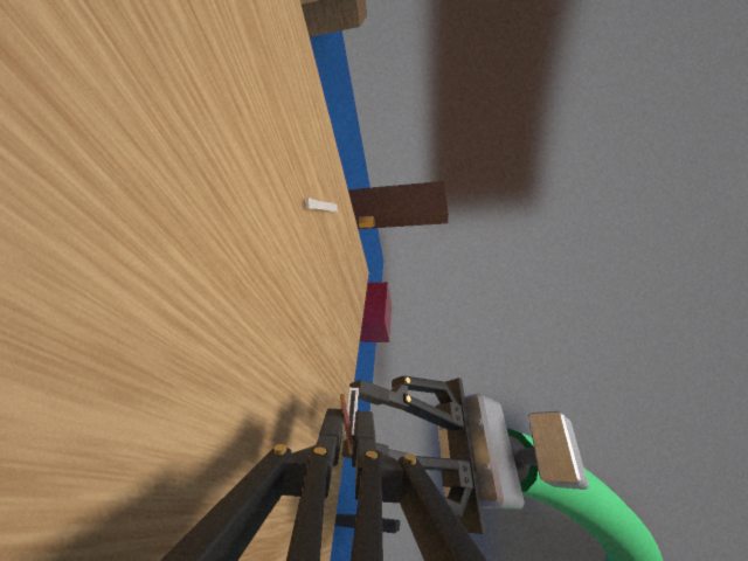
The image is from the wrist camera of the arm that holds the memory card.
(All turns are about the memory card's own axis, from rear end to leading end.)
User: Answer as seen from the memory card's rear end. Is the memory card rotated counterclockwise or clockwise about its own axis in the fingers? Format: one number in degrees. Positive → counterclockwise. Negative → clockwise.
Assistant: 19
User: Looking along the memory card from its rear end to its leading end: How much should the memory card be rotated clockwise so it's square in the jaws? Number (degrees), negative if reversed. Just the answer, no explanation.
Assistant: 19
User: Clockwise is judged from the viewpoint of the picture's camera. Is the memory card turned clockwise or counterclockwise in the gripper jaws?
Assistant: Counterclockwise
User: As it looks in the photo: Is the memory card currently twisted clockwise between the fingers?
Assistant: No
